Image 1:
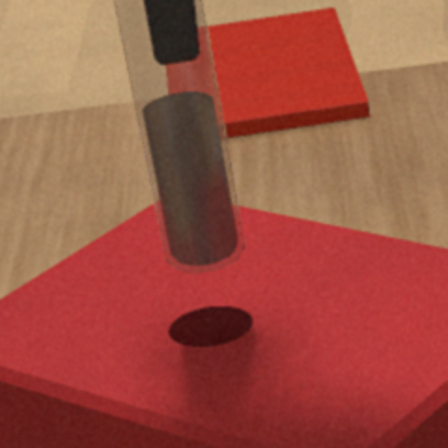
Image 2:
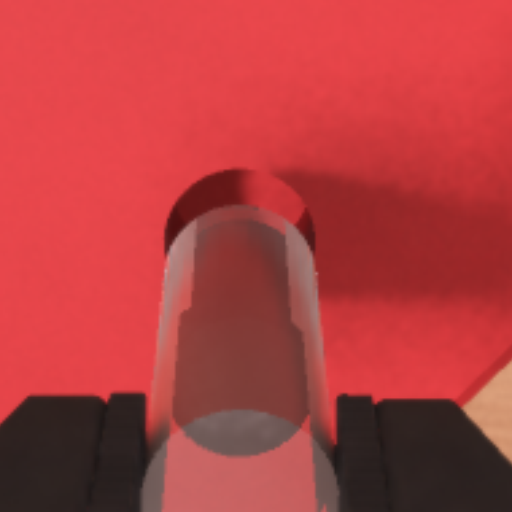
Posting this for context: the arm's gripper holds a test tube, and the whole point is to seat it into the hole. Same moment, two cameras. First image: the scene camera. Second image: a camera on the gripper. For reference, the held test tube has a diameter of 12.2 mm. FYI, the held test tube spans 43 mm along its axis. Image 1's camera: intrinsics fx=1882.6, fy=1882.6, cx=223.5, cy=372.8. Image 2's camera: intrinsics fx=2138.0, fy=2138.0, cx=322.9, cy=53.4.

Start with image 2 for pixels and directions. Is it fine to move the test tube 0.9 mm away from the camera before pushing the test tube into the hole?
Yes. It's already straight, so go ahead.
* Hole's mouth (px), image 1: (210, 326)
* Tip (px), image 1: (206, 256)
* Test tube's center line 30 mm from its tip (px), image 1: (170, 68)
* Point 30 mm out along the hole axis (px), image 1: (182, 145)
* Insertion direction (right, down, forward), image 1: [0.13, 0.86, 0.49]
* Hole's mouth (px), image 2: (239, 242)
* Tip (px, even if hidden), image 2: (240, 273)
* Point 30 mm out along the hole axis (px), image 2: (237, 360)
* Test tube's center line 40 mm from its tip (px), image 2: (240, 483)
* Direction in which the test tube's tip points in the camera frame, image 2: [-0.04, -0.23, 0.97]
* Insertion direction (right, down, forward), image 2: [-0.03, -0.20, 0.98]
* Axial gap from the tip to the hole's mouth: 11.9 mm
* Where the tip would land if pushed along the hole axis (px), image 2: (240, 231)
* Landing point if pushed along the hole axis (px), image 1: (216, 325)

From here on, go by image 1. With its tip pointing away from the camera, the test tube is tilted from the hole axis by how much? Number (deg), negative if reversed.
0
